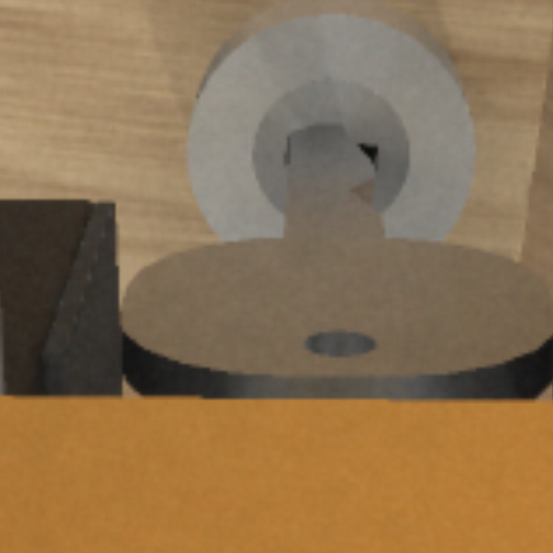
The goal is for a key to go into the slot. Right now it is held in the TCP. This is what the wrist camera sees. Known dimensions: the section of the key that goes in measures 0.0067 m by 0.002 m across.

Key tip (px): [331, 135]
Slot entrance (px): [331, 156]
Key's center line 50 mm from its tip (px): [339, 352]
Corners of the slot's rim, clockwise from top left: [287, 136], [378, 145], [374, 175], [284, 166]
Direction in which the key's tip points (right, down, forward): [-0.01, -0.32, 0.95]
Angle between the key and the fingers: 4°

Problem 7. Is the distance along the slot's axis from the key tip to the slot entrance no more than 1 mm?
Yes
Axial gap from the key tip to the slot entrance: 0.2 mm
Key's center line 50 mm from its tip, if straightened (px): [330, 393]
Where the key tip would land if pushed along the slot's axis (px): [331, 134]

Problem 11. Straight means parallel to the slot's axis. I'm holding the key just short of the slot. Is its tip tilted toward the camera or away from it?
Away from the camera.

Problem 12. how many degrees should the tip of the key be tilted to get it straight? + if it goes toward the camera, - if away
+3°

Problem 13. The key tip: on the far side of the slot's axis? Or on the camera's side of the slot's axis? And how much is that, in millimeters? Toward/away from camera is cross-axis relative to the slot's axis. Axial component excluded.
Camera's side, 1.8 mm

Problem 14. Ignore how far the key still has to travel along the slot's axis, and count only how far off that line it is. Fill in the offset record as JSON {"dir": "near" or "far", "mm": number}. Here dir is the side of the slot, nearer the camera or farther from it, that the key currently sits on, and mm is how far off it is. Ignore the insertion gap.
{"dir": "near", "mm": 1.8}
